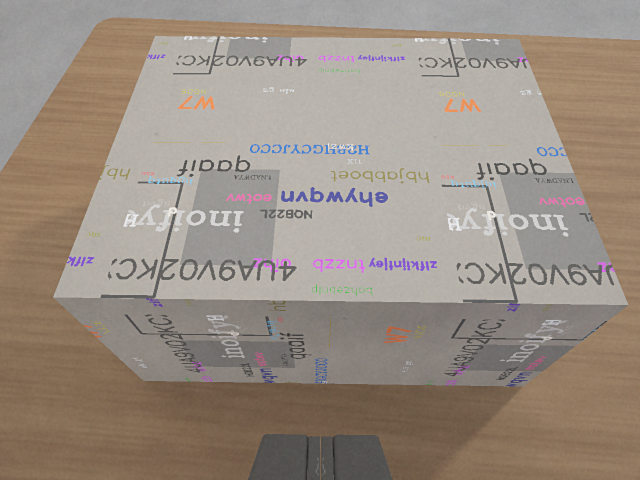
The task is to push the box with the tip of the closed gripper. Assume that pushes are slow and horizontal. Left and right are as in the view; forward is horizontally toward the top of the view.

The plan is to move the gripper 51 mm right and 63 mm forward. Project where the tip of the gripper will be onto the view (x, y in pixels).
(508, 209)

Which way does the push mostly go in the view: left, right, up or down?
up

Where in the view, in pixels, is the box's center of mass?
(334, 207)

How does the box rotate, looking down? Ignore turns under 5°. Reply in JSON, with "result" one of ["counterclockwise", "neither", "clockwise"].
{"result": "counterclockwise"}
